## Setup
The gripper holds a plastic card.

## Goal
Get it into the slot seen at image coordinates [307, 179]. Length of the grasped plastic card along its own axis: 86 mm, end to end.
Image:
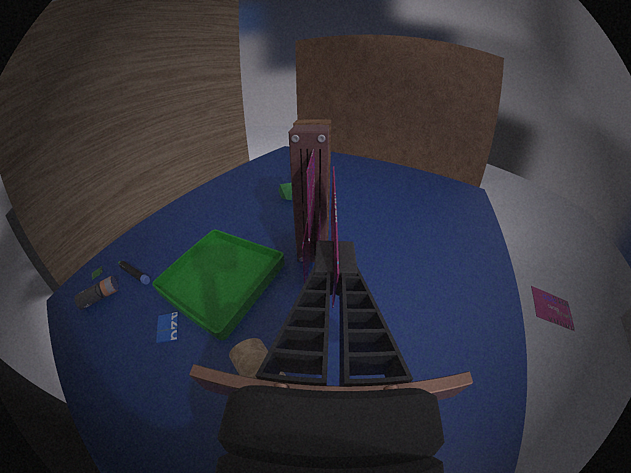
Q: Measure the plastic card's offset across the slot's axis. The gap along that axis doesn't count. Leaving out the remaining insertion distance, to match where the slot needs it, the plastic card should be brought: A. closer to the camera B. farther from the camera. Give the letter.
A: A

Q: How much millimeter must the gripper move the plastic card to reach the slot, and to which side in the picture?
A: 21.3 mm to the left

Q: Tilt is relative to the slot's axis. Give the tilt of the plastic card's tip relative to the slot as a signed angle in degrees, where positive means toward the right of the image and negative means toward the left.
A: -4°

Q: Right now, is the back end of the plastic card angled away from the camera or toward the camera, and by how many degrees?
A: Away from the camera, 16 degrees

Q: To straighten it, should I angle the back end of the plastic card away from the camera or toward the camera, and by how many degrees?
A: Toward the camera, 16 degrees
